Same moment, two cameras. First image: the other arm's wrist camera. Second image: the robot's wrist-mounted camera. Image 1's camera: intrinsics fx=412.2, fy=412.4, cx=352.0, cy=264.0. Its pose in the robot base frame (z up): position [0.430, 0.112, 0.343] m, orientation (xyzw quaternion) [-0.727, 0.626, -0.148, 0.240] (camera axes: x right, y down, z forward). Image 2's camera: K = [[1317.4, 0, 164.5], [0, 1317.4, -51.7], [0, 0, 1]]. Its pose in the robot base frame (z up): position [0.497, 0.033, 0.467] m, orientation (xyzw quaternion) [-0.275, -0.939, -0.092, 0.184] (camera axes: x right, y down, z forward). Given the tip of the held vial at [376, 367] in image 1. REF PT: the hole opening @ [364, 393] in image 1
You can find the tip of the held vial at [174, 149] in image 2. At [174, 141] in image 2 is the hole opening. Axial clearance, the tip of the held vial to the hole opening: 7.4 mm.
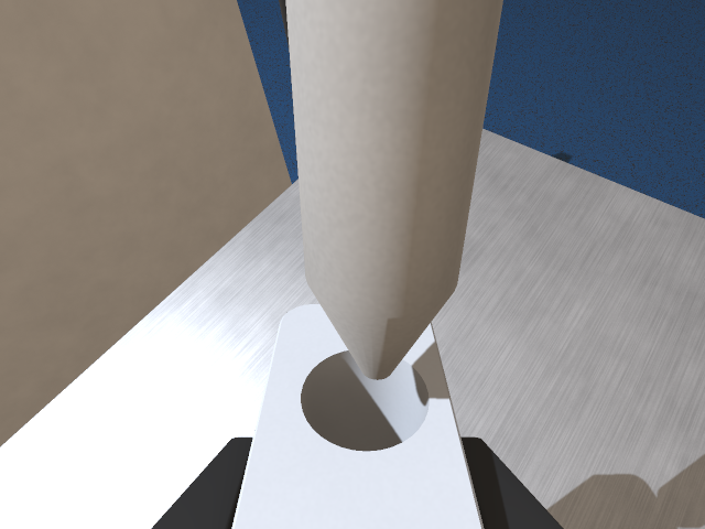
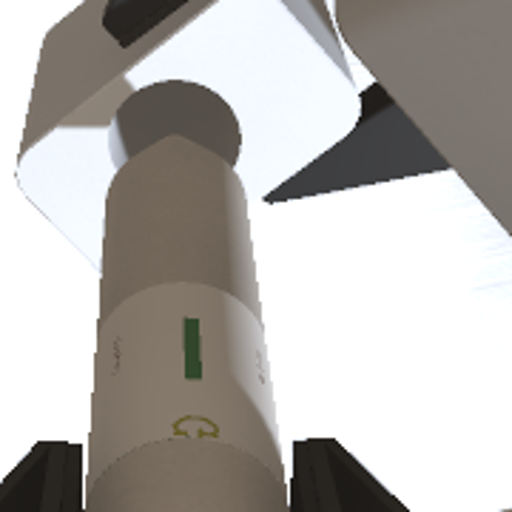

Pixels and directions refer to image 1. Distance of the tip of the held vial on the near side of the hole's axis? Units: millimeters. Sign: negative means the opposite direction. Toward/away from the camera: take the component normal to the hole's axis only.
1
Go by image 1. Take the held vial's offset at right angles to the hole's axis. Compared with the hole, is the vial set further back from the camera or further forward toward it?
Further forward
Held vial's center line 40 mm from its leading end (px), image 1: [388, 105]
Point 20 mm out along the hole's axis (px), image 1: [366, 299]
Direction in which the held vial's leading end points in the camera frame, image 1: [0.00, 0.85, 0.52]
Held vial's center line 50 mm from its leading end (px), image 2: [180, 333]
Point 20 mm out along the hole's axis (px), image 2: [176, 200]
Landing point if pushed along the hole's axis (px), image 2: [173, 129]
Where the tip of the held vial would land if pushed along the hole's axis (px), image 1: [375, 399]
